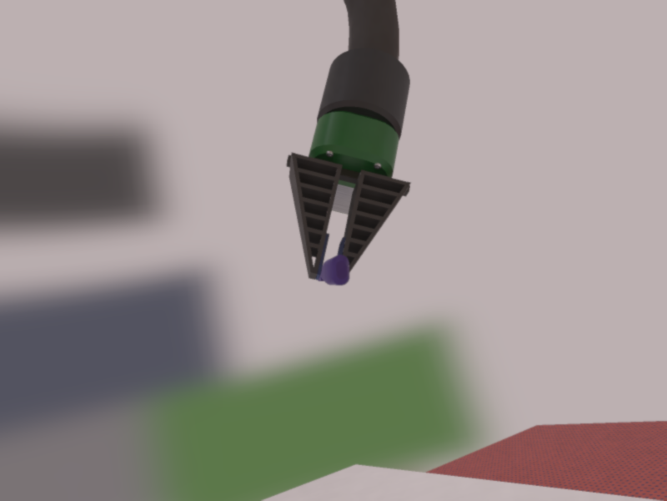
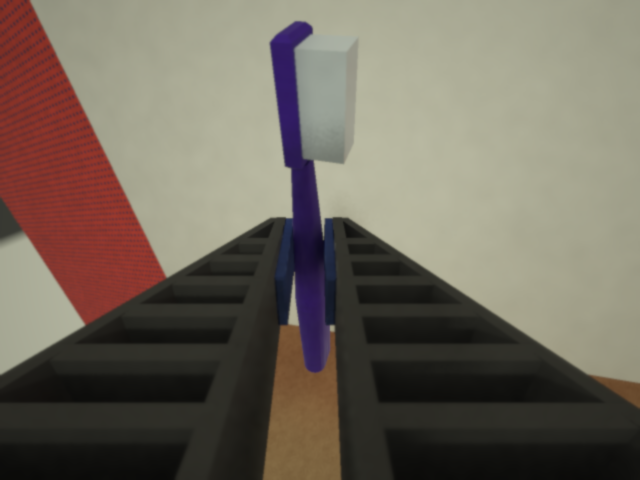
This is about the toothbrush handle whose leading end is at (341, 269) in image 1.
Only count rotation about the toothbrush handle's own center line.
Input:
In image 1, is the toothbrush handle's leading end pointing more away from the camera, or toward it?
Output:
Toward
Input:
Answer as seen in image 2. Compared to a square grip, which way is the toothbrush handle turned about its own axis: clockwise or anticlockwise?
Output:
Clockwise
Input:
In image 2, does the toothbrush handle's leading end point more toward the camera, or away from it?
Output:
Away
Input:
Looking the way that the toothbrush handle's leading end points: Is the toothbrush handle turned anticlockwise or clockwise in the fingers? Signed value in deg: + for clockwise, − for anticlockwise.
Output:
+17
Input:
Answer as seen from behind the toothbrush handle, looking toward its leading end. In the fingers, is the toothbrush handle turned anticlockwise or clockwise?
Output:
Clockwise
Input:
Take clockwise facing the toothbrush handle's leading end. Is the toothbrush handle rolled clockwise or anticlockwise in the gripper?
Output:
Anticlockwise
